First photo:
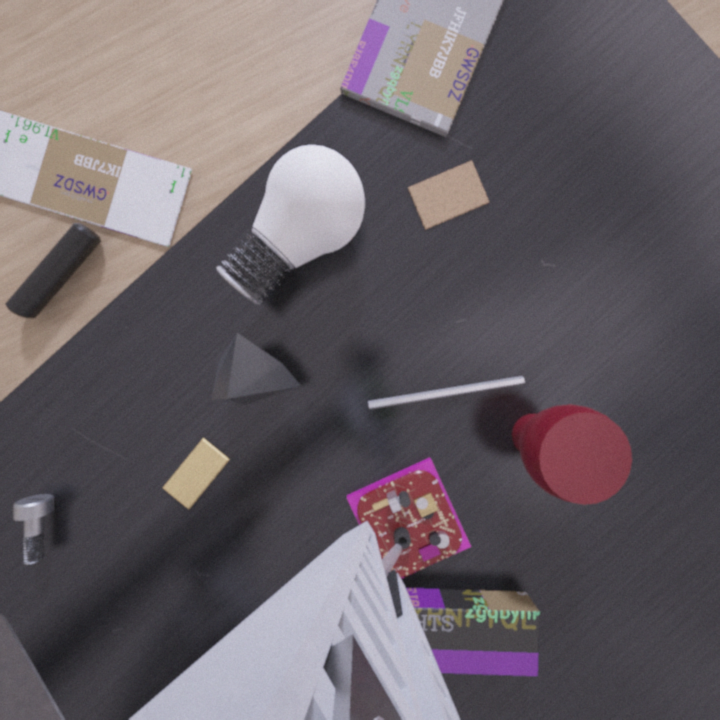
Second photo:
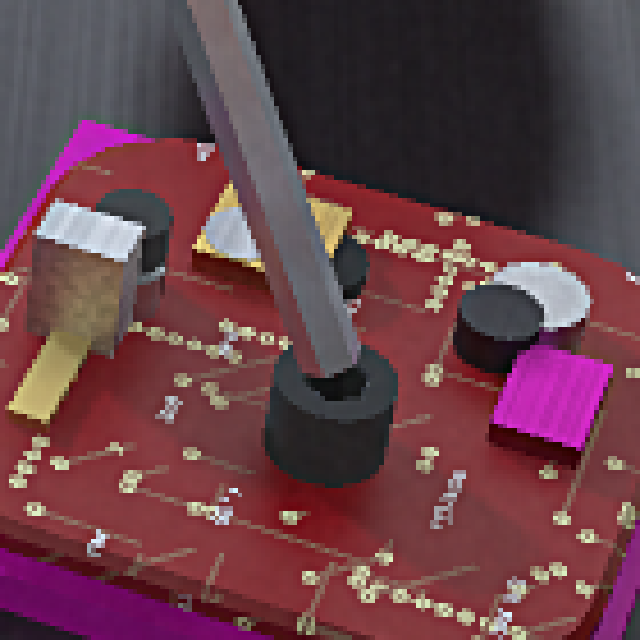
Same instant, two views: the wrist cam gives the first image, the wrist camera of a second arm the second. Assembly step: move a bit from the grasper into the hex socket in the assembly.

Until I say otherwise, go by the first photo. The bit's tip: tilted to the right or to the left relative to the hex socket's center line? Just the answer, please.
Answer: right

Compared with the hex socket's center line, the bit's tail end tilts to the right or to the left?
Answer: left

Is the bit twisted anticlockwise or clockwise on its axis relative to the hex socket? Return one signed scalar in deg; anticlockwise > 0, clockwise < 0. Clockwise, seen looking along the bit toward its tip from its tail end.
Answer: +5

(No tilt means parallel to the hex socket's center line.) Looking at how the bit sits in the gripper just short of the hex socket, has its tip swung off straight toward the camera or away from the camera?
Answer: Its tip has swung 25° away from the camera.

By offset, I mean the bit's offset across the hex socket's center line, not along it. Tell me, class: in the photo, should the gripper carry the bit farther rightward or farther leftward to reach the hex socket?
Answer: It should carry it farther rightward.

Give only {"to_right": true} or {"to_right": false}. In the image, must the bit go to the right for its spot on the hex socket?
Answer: {"to_right": true}

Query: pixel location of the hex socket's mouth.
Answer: [402, 541]

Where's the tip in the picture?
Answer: [397, 548]

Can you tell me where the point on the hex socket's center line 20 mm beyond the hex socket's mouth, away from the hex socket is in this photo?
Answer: [407, 565]

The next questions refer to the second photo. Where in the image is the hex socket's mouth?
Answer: [336, 377]

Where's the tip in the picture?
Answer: [332, 362]

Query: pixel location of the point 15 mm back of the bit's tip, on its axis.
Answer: [264, 175]

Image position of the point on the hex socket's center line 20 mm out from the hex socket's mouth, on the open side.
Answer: [377, 147]

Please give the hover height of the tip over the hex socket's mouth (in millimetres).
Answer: 4.1

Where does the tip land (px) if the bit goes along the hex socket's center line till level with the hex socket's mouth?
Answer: [324, 407]

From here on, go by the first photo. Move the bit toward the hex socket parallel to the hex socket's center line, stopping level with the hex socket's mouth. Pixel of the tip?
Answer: [396, 544]
